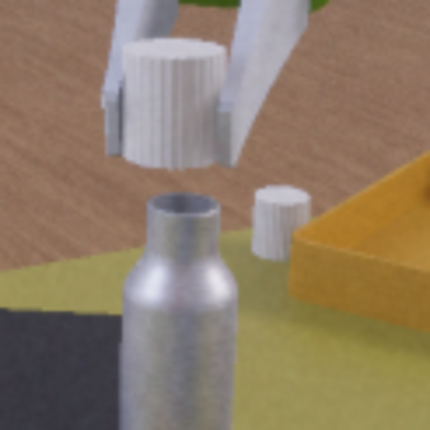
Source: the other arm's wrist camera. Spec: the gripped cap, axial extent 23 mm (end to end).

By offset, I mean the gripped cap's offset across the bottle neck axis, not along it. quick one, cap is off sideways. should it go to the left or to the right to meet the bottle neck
to the right

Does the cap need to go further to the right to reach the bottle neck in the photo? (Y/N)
Y
